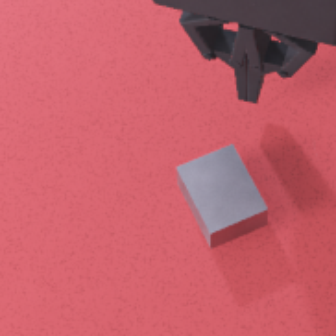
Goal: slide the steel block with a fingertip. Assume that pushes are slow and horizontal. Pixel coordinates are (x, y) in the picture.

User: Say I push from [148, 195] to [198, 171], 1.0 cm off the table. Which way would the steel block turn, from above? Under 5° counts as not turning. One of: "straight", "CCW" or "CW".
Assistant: CW
